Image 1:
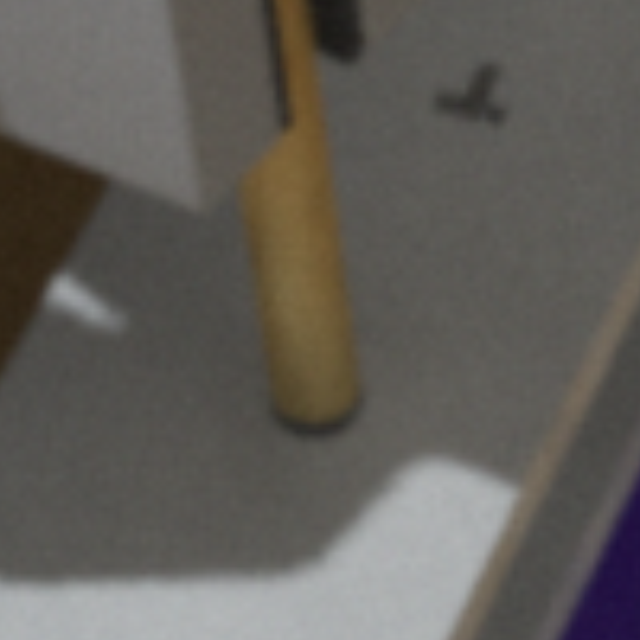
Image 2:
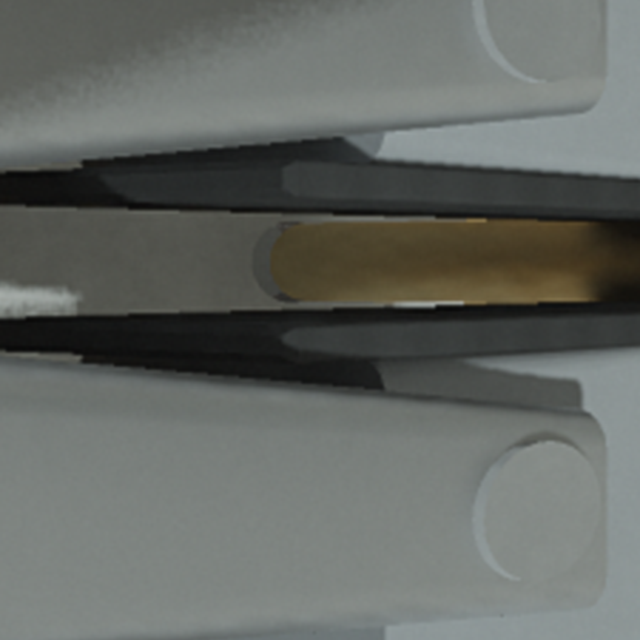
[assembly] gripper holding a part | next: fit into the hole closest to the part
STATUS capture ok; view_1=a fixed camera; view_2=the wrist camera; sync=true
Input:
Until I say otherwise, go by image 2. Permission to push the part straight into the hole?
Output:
Yes. It's lined up and straight, so push it straight in.
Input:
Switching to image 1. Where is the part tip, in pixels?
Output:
[315, 386]
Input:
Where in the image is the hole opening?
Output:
[316, 402]
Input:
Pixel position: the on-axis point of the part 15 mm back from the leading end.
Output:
[285, 179]
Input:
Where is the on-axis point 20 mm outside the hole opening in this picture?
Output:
[276, 124]
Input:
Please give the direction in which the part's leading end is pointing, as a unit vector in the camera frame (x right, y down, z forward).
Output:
[0.00, 0.53, 0.85]
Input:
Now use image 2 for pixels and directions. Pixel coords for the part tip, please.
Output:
[308, 261]
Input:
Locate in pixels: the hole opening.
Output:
[292, 262]
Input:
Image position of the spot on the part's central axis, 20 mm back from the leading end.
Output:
[564, 261]
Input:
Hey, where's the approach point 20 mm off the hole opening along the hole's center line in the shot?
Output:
[546, 262]
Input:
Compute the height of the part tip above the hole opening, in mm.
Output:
1 mm
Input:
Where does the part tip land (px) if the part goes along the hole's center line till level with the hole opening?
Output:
[294, 261]
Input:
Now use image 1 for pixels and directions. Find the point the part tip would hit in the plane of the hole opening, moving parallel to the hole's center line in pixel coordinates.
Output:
[317, 402]
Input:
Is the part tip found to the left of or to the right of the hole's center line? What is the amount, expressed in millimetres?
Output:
0 mm
